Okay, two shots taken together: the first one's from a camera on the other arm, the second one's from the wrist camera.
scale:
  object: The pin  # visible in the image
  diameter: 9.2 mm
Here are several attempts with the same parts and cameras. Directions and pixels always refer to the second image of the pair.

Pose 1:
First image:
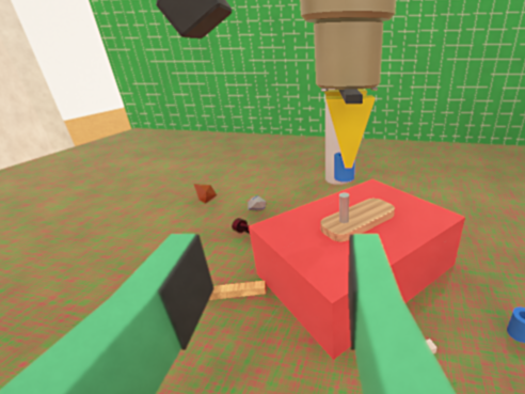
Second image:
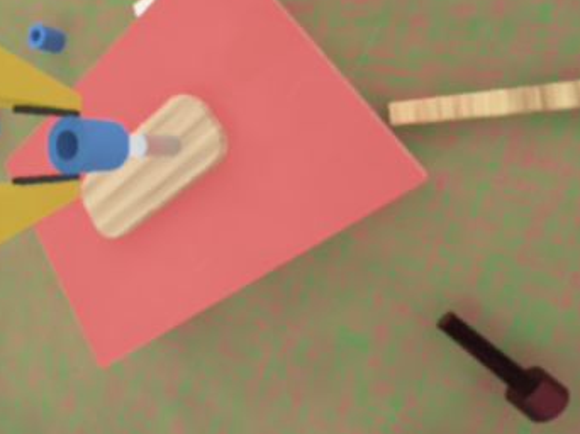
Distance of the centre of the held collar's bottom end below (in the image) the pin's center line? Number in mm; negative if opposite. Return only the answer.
0.0

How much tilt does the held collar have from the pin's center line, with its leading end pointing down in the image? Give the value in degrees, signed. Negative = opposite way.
0

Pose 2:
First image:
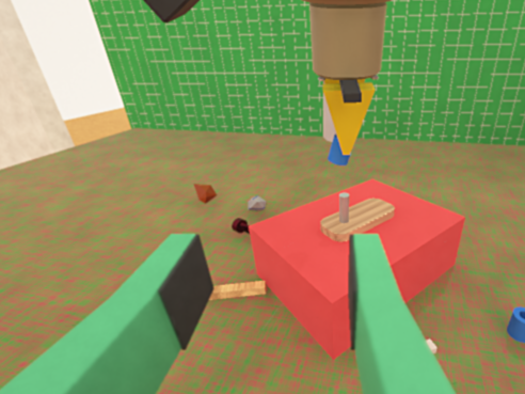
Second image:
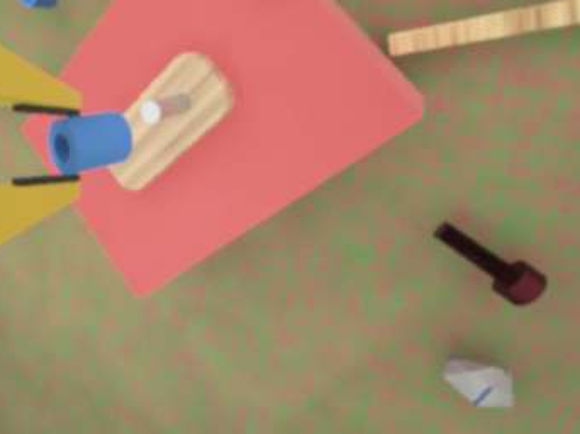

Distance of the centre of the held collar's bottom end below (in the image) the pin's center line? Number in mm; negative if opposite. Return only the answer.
5.1

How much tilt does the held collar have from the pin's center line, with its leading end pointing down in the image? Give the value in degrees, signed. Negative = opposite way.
5

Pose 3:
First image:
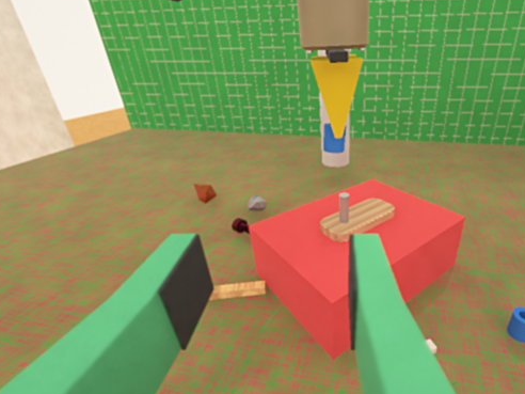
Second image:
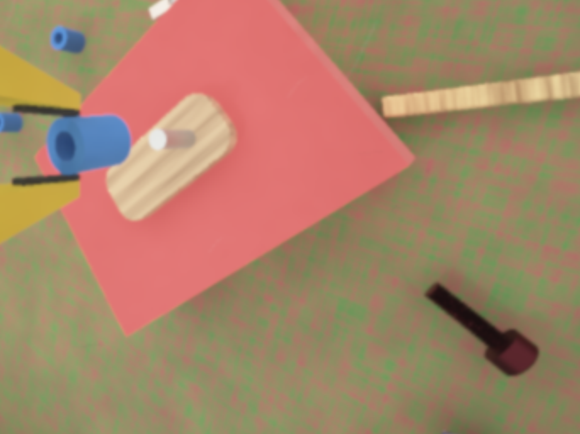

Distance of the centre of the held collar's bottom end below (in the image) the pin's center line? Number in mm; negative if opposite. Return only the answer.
-0.2

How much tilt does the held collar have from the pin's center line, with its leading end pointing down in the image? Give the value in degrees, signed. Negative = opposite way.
-4

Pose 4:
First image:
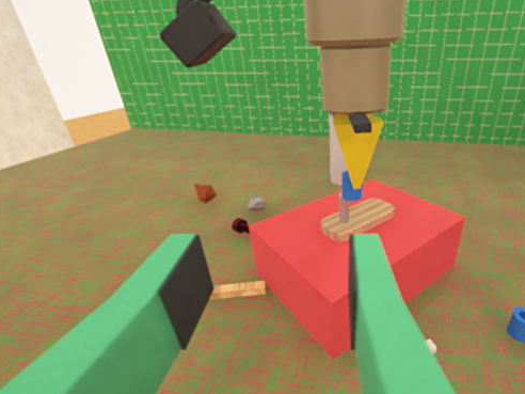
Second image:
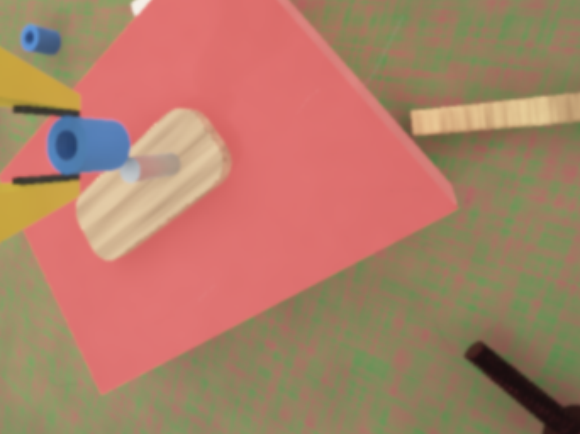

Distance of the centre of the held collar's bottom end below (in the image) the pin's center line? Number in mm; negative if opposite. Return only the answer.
-9.3

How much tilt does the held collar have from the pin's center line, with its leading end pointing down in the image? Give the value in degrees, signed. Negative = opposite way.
2
